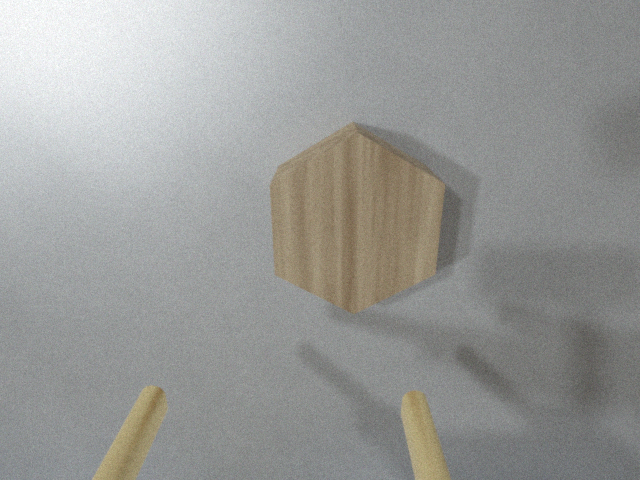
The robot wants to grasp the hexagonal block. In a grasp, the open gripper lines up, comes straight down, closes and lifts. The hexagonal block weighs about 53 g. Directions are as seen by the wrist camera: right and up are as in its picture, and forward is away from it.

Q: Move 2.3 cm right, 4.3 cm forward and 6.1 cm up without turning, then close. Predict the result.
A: It's held firmly, and lifts cleanly.

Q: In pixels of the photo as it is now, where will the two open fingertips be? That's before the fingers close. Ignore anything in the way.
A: [268, 200] and [439, 203]

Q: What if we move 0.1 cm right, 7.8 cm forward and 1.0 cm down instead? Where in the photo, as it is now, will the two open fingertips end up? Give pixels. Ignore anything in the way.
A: [230, 356] and [371, 359]
